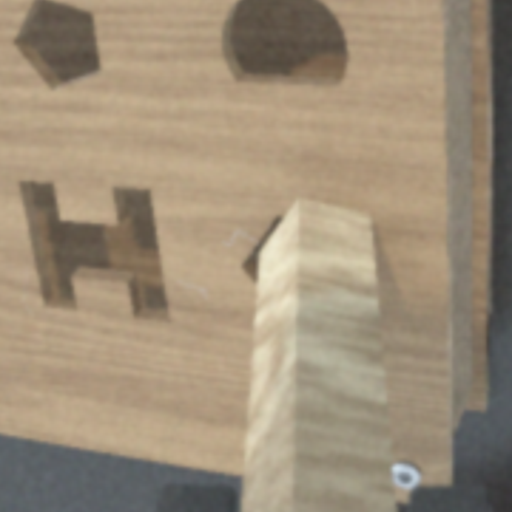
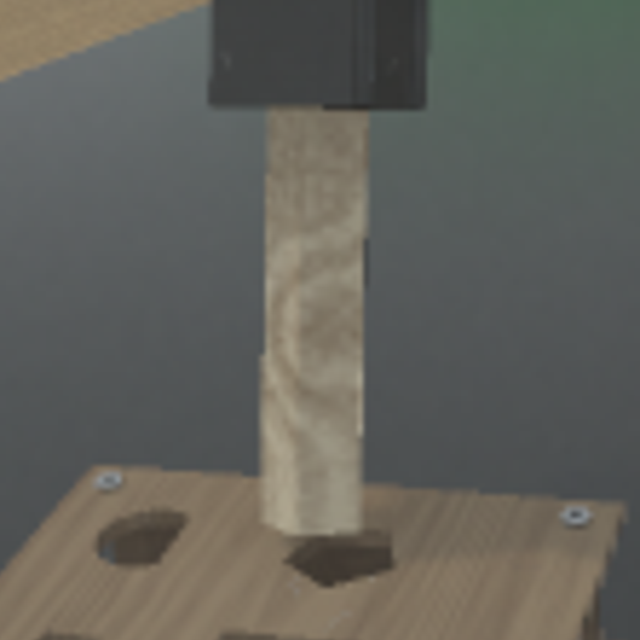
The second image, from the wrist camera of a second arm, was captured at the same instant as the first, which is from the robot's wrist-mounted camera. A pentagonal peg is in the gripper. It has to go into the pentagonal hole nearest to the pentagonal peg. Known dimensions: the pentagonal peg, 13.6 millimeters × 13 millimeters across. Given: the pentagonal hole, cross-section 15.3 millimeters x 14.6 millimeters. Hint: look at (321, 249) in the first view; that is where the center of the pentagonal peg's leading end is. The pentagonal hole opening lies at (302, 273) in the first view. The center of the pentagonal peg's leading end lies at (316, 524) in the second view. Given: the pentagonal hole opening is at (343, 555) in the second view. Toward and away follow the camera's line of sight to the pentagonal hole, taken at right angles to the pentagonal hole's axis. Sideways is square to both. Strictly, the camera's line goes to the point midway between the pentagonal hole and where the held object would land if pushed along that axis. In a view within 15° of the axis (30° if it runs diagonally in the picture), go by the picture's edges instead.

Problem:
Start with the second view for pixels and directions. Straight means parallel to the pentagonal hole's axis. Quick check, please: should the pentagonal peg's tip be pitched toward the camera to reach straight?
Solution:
No
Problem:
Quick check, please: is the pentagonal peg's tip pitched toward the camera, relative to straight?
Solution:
Yes
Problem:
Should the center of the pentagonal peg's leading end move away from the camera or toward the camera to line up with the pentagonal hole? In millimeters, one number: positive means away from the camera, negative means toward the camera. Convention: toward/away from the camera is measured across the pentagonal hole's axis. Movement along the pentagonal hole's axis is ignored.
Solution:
-5.1
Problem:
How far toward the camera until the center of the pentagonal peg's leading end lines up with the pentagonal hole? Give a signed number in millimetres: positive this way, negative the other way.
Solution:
5.1
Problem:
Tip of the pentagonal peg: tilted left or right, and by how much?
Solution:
Left by 8°
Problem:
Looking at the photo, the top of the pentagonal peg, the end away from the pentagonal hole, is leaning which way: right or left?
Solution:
right
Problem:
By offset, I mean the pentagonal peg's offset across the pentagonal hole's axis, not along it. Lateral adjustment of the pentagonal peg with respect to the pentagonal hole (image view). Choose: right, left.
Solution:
Right
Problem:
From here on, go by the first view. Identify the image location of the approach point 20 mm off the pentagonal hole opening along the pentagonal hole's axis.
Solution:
(240, 362)
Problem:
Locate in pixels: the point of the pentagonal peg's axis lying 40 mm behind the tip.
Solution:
(324, 467)
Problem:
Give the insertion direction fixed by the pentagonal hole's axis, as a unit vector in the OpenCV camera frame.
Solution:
[0.33, -0.56, 0.76]
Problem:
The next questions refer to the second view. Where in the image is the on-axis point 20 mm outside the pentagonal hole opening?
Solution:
(327, 419)
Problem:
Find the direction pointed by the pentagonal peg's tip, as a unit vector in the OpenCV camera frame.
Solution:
[-0.03, 0.98, 0.22]
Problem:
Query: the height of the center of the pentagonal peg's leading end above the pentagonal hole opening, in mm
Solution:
2.2 mm
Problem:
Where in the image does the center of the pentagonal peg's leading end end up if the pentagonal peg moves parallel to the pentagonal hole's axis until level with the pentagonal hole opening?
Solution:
(318, 538)
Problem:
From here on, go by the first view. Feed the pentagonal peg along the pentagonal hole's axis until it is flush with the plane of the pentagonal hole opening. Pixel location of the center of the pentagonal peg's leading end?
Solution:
(327, 240)
